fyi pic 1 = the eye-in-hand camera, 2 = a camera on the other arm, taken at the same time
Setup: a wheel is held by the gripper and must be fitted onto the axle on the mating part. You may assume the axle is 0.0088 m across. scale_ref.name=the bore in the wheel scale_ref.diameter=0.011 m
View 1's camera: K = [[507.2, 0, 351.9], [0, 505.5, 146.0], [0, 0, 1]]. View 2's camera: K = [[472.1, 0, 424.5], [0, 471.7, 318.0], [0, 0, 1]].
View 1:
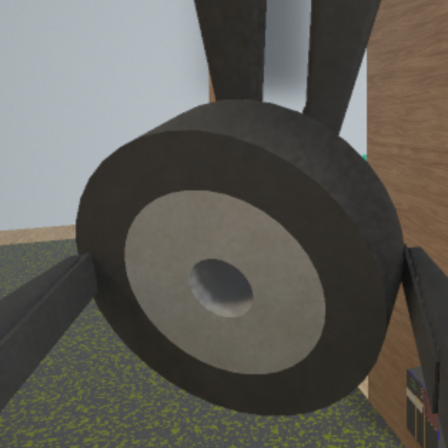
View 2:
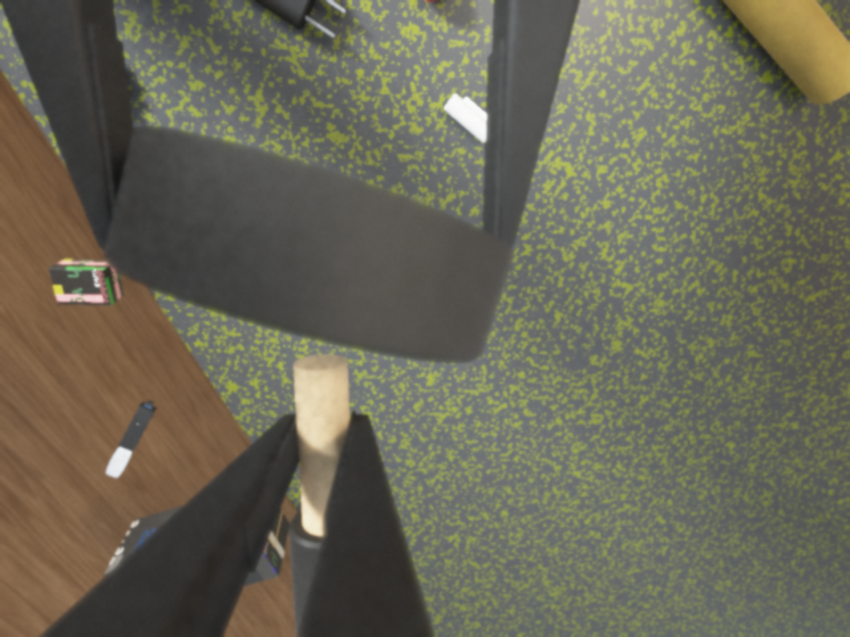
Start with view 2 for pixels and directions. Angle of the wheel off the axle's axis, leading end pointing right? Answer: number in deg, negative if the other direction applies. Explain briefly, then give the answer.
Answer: Leading end at [311, 306]
10 mm back along its center line: [329, 242]
If it were straight, that would be at [307, 239]
The difference has a component of 21.1 px right
At about 6.97 px/mm, that's 21.1 / 6.97 = 3.0 mm
Its back end leans asin(3.0 / 10) = 17° that way, so its leading end points left
=> -17
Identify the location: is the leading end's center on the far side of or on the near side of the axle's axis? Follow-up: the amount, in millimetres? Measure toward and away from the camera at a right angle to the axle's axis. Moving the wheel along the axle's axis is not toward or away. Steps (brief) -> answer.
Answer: View 2: leading end at [311, 306], axle at [320, 362]
View 1: leading end at [263, 235], axle at [270, 240]
Let g be the gap along the axis, d the offset away from view 2's camera, and s the offset to the right in view 2
s ≈ -1.1 mm
In view 2 it looks 8.4 mm out along the axis: 0.95 g + 0.3 d = 8.4
In view 1 it looks -0.5 mm out along the axis: 0.46 g + 0.81 d + 0.36 s = -0.5
Solving: g = 10.8 mm, d = -6.3 mm
=> 6.3 mm to the near side
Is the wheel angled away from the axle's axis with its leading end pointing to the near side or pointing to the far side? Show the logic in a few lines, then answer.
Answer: If it were straight, the wheel would be seen about 79° from end-on
It's seen about 83° from end-on
Its back end leans 83 - 79 = 4° to the far side, so its leading end points to the near side
=> near side
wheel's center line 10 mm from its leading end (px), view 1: [237, 267]
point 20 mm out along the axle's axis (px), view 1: [256, 294]
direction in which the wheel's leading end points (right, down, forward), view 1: [0.26, -0.37, 0.89]
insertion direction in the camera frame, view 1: [-0.03, -0.28, 0.96]
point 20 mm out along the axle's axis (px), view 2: [315, 242]
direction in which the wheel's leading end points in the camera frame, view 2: [-0.28, 0.96, 0.08]
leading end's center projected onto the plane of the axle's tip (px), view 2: [314, 375]
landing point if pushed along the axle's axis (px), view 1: [270, 212]
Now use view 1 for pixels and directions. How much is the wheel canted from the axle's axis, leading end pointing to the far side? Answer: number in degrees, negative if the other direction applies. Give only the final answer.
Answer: -11
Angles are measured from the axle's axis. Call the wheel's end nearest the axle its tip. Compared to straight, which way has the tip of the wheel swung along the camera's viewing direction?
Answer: Toward the camera
